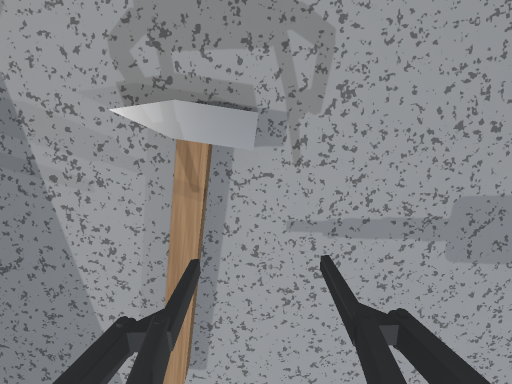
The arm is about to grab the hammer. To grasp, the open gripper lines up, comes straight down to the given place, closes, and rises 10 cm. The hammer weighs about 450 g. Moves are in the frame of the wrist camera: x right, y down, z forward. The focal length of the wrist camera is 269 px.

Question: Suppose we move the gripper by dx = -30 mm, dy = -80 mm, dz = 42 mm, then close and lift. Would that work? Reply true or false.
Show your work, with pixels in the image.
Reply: Open fingertips: [172, 144] and [267, 141]
Their height above the table: 7 mm
Way in: clear.
The fingers overlap it by 19 mm from their tips.
Width at the pads: 56 mm
Once gripped, the pads press on it head-on.
Weight: about 450 g
Center of mass: [198, 145], 16 mm horizontally from the middle of where it's gripped
The pads can hold that.
Answer: true
